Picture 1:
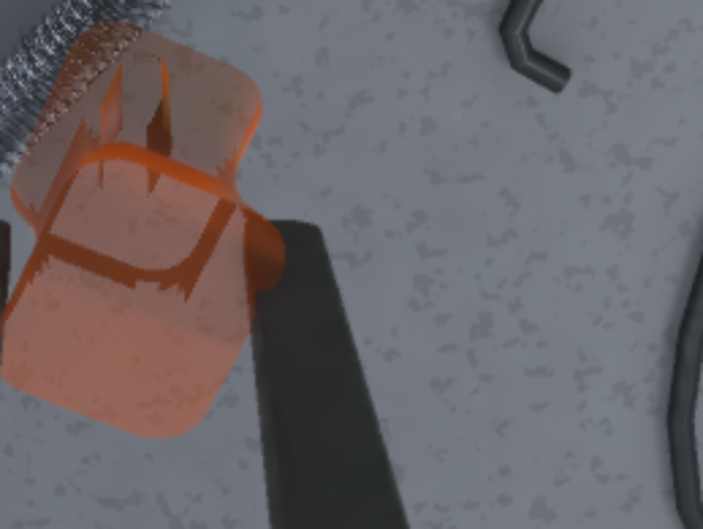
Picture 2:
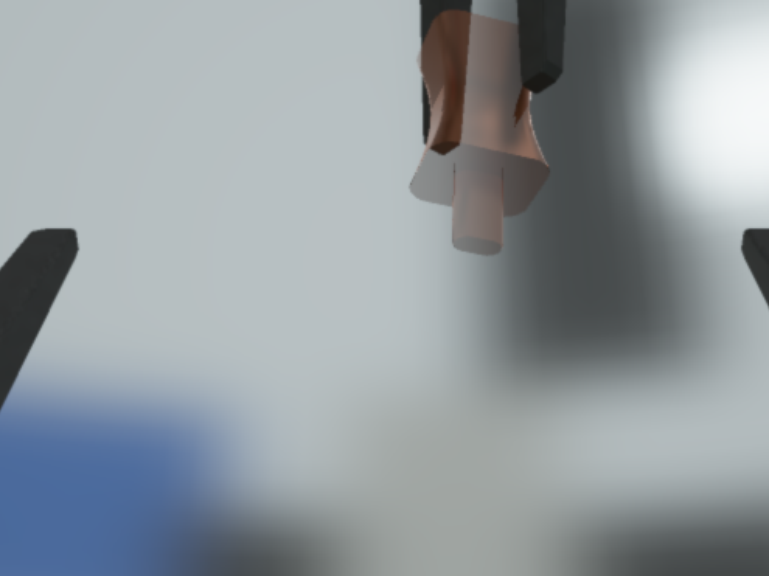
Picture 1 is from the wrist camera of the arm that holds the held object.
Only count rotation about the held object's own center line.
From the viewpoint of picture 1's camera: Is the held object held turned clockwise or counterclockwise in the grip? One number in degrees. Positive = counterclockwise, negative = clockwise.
-23.9
